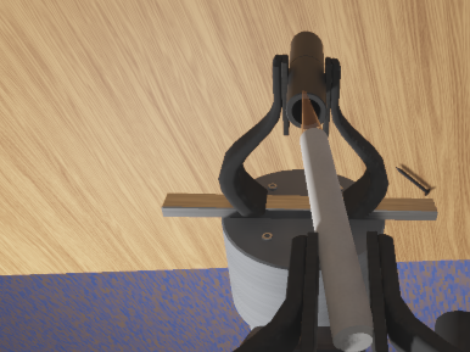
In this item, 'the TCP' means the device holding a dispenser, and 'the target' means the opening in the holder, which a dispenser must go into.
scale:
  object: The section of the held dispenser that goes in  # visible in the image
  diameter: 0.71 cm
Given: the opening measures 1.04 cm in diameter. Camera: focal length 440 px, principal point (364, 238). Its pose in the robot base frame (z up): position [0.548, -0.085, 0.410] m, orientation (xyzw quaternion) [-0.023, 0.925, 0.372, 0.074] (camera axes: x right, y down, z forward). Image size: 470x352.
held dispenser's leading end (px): (304, 92)
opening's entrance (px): (306, 112)
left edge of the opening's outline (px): (291, 111)
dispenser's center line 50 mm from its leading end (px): (322, 180)
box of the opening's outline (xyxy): [291, 98, 321, 125]
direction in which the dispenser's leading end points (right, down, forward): [-0.19, -0.69, 0.70]
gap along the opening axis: 0 mm
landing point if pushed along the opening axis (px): (304, 92)
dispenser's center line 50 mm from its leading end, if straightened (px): (302, 183)
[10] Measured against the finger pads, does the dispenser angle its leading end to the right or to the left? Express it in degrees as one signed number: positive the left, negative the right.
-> 8
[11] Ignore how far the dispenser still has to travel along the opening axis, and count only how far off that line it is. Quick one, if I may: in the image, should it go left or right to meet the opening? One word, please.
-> right
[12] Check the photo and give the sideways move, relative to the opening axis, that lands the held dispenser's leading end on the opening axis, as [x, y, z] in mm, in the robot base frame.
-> [0.0, 7.4, -0.2]
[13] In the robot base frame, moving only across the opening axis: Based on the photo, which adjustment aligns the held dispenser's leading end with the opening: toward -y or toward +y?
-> +y
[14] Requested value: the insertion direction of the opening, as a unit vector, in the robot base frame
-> [0.24, -0.02, -0.97]
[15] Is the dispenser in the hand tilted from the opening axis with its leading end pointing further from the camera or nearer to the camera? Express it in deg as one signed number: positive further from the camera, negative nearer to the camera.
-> 1
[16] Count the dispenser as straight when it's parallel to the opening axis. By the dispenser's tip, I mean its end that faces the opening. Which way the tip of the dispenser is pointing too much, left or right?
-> It points too much to the left.
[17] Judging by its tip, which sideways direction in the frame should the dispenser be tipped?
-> Right
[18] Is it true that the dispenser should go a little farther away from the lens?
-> Yes
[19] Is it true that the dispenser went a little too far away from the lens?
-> No
